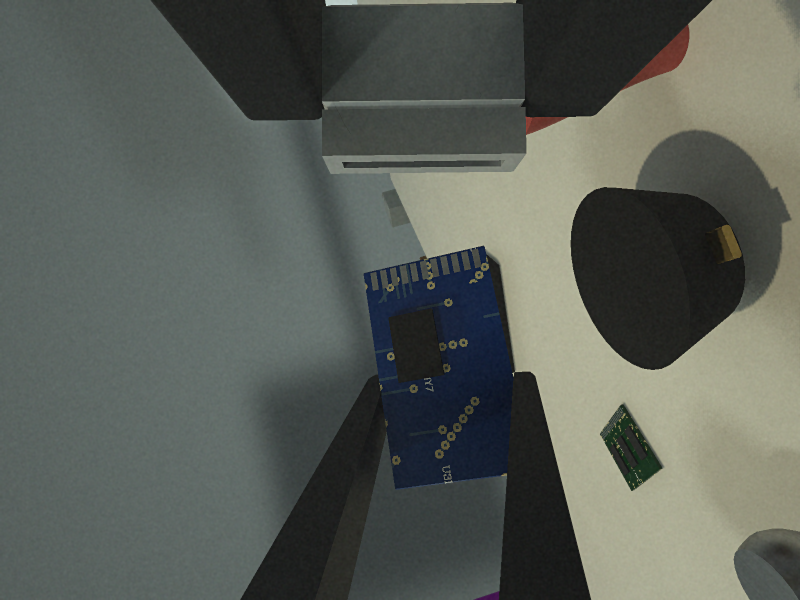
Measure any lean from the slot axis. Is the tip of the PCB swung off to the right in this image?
No.

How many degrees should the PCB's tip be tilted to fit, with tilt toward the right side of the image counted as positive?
9°

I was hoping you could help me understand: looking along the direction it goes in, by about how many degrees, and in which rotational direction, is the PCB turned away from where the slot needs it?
12° counterclockwise

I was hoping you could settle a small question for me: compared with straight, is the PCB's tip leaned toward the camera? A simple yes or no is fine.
No

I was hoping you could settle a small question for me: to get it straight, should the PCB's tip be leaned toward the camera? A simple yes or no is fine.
Yes

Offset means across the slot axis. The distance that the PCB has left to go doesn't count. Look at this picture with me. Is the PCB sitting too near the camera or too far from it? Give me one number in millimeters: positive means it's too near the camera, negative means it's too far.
-17.2 mm

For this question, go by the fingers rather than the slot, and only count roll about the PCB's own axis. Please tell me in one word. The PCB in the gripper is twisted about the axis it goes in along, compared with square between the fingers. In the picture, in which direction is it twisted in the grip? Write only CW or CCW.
CW
